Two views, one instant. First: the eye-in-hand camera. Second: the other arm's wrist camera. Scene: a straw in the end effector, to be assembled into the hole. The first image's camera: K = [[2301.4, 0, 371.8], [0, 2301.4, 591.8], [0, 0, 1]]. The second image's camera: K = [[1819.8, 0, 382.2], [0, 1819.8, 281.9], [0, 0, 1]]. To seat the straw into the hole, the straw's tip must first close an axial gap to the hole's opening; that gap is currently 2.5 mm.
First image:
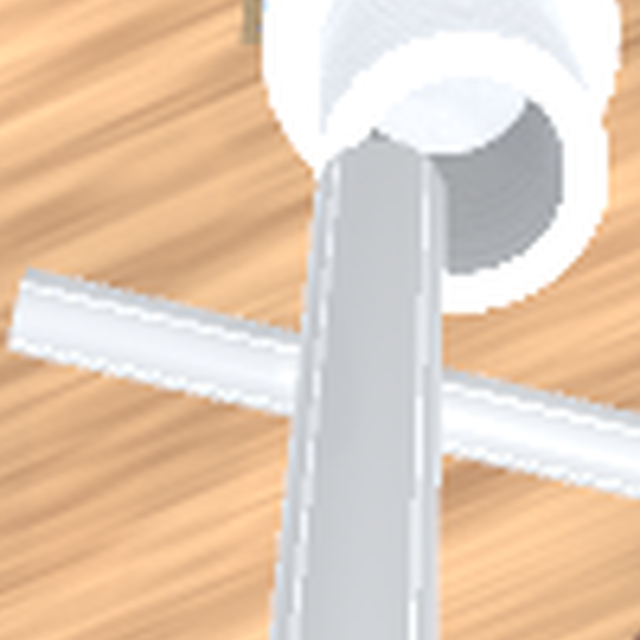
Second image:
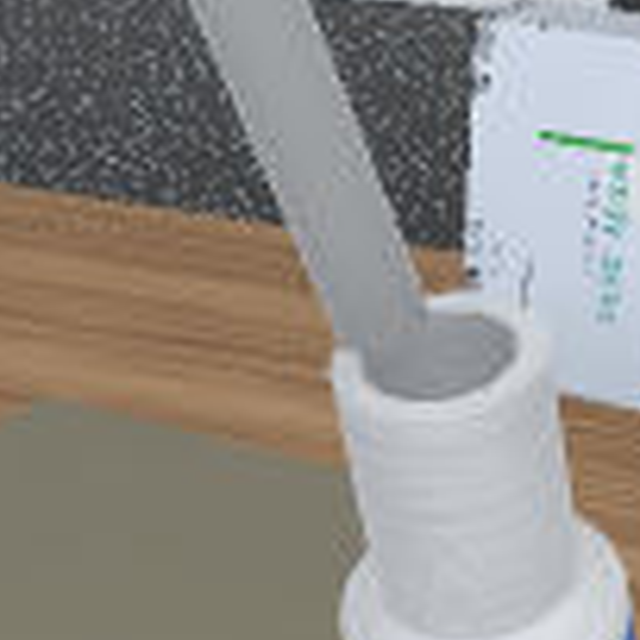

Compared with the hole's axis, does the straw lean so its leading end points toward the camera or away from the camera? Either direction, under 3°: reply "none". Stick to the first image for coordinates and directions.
Toward

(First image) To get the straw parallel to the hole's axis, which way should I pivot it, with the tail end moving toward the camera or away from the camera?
Toward

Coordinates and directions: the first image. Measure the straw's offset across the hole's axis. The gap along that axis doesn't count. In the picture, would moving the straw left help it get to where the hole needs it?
No

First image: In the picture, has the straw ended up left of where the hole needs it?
Yes

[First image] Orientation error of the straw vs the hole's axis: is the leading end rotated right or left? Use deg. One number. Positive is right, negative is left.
5

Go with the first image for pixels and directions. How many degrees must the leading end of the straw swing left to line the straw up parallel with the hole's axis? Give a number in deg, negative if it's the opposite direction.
5
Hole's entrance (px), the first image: (463, 176)
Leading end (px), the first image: (380, 197)
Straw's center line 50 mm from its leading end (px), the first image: (356, 583)
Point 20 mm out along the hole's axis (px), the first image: (479, 269)
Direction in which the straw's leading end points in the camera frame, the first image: [0.03, -0.64, 0.77]
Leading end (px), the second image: (383, 321)
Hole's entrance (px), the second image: (438, 354)
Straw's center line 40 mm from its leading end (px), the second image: (256, 17)
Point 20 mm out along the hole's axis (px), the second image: (410, 196)
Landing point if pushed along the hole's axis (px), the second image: (386, 340)
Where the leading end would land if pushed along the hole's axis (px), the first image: (379, 186)
